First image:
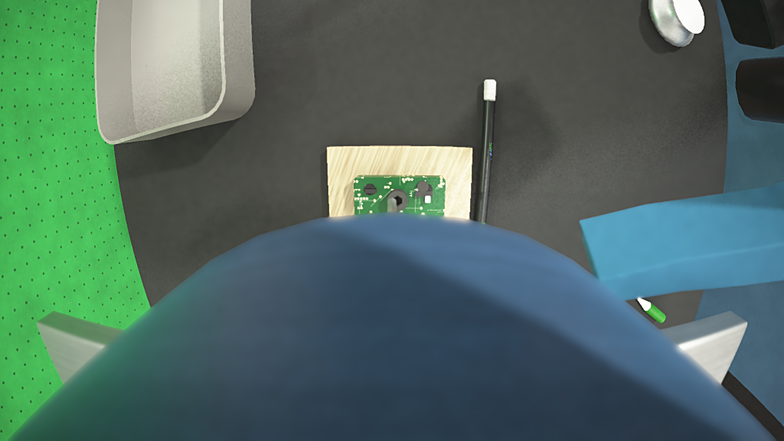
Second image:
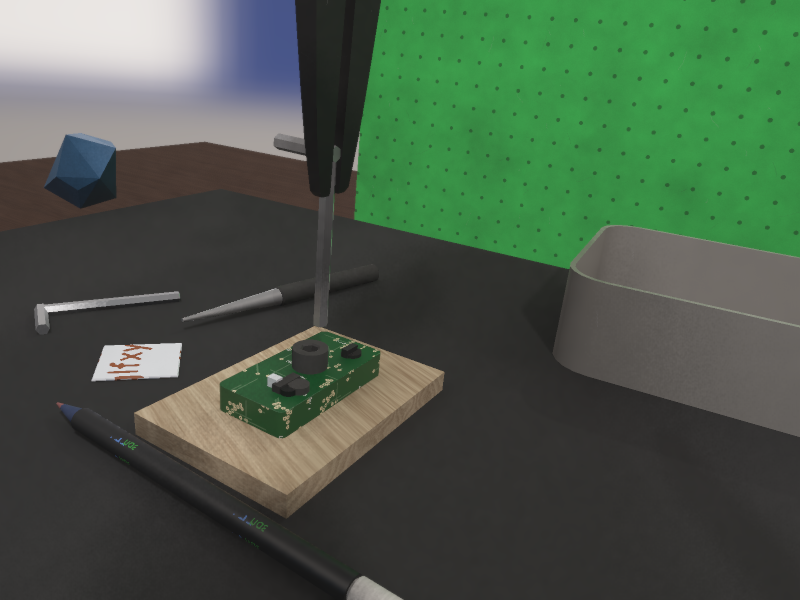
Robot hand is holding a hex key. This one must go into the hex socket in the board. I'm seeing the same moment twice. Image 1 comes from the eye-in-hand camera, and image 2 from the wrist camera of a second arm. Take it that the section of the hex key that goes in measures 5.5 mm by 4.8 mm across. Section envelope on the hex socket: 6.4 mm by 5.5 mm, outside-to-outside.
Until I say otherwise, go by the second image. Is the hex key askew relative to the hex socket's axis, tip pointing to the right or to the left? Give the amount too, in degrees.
0 degrees
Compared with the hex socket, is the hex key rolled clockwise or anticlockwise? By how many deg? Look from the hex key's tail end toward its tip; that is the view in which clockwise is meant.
0 degrees
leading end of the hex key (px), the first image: (392, 201)
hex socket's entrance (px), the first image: (397, 201)
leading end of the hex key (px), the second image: (320, 324)
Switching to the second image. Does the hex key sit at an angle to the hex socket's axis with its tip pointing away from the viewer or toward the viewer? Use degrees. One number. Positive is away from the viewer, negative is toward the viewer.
2
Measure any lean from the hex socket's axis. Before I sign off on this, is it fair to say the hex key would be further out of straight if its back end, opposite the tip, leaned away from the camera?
No
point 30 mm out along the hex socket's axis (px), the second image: (313, 270)
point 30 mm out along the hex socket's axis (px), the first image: (397, 213)
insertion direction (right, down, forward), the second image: [-0.09, 0.93, 0.37]
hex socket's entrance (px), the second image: (310, 347)
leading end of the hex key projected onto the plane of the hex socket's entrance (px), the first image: (392, 198)
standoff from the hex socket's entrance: 8.5 mm
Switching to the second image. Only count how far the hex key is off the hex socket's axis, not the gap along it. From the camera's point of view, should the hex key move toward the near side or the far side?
Toward the near side.
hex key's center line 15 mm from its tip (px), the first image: (392, 207)
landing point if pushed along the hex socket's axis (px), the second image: (319, 345)
